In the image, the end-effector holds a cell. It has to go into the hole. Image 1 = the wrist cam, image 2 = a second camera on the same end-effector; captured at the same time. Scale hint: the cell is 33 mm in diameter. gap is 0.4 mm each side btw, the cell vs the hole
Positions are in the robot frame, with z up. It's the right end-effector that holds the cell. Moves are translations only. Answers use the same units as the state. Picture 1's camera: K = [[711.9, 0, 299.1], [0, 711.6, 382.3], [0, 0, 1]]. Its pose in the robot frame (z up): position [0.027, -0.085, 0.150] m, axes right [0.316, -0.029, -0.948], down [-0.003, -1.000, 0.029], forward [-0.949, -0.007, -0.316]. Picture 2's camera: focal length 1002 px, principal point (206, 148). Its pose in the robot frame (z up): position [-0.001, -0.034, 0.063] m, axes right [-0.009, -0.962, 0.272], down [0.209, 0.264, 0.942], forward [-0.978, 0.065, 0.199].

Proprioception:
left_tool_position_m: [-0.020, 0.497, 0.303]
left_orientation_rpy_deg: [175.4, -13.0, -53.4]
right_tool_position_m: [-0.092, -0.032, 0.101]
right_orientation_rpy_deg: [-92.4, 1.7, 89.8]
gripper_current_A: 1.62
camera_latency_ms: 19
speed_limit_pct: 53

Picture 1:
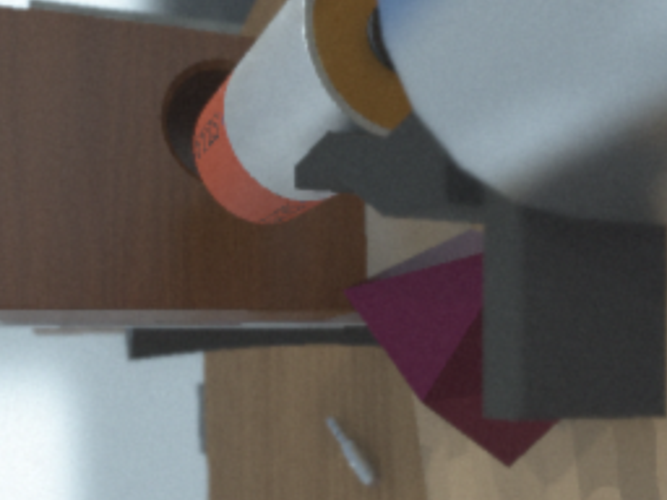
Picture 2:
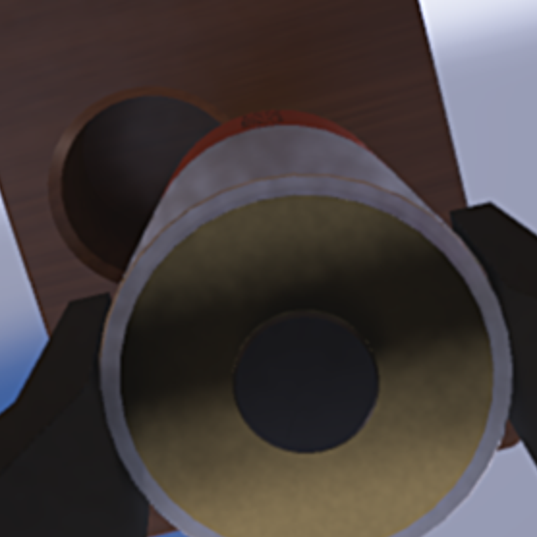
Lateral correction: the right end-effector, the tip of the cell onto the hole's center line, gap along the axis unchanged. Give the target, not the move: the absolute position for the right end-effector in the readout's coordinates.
[-0.092, -0.011, 0.100]
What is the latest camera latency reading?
19 ms
